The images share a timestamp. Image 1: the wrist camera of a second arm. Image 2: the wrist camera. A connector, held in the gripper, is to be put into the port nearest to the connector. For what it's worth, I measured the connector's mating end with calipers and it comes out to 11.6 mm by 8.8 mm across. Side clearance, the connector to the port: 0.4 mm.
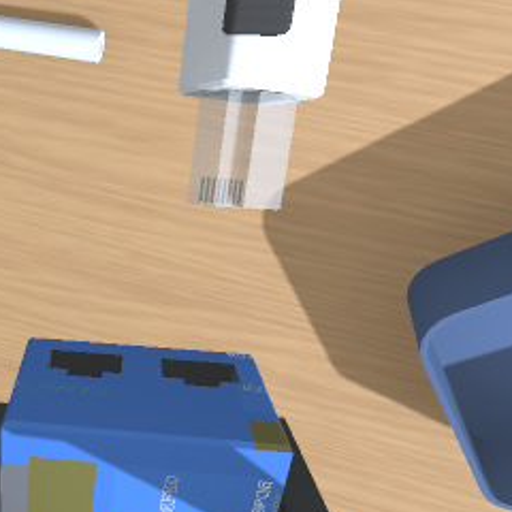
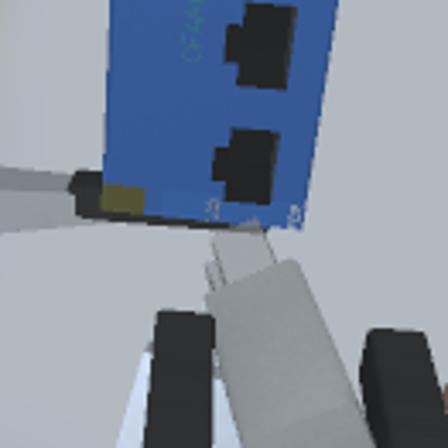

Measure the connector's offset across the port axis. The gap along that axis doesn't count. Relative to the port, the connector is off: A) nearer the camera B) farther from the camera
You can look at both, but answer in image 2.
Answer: B
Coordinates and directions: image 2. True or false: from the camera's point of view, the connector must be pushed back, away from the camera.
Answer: False
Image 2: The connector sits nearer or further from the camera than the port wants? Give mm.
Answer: Further, 1 mm.
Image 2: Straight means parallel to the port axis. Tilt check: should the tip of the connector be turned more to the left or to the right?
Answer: right
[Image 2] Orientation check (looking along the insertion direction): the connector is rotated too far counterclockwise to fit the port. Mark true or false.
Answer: True
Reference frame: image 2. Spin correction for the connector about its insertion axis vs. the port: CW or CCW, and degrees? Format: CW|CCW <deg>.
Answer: CW 28
